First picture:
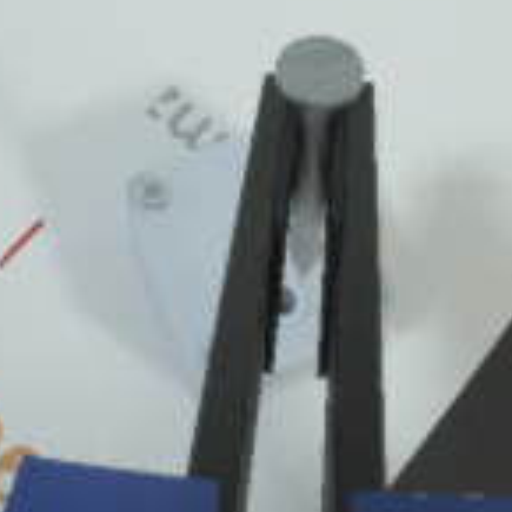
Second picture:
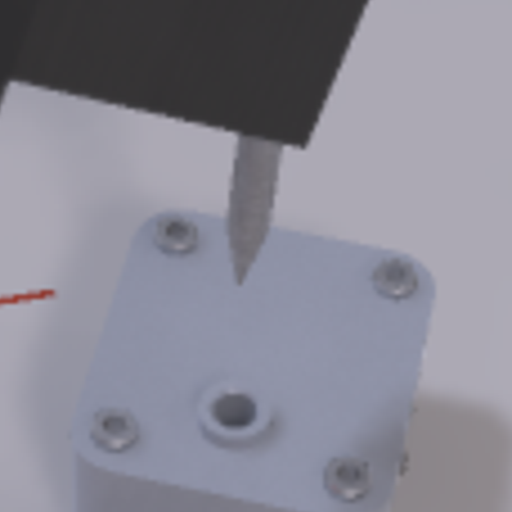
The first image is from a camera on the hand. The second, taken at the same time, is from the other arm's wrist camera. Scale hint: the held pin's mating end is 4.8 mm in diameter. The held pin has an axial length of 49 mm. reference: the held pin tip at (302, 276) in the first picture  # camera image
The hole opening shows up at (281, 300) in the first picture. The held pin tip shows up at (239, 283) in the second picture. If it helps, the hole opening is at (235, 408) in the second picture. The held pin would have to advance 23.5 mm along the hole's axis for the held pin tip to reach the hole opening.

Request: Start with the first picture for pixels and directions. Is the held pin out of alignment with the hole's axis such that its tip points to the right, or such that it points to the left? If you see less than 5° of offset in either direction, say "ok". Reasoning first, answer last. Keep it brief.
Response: Tip at (302, 276)
30 mm back along its center line: (312, 163)
If it were straight, that would be at (341, 223)
The difference has a component of 27.2 px to the left
At about 7.56 px/mm, that's 27.2 / 7.56 = 3.6 mm
Its top leans asin(3.6 / 30) = 7° that way, so its tip points to the right
=> right
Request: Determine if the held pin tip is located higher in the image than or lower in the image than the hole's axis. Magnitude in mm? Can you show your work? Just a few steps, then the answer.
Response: Tip at (302, 276), hole at (281, 300)
Gap along the axis ≈ 23.5 mm
Pushed straight in, it lands at (281, 306)
Its miss has a component of 6.5 px toward the bottom of the picture
Scale that way ≈ 5.51 px/mm
Offset = 6.5 / 5.51 = 1.2 mm
=> lower, 1.2 mm
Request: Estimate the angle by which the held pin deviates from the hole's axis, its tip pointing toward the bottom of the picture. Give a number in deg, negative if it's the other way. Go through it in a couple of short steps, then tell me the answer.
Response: Tip at (302, 276)
30 mm back along its center line: (312, 163)
If it were straight, that would be at (341, 223)
The difference has a component of 61.9 px toward the top of the picture
At about 7.3 px/mm, that's 61.9 / 7.3 = 8.5 mm
Its top leans asin(8.5 / 30) = 16° that way, so its tip points toward the bottom of the picture
=> 16
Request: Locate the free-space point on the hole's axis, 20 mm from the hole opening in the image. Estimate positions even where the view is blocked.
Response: (299, 274)
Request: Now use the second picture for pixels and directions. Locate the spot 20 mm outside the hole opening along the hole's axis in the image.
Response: (244, 298)
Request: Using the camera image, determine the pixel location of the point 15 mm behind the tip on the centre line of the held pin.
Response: (257, 161)
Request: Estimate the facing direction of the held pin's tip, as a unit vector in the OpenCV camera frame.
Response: [-0.10, 0.77, 0.63]
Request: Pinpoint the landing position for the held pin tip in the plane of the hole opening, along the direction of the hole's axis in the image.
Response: (228, 414)
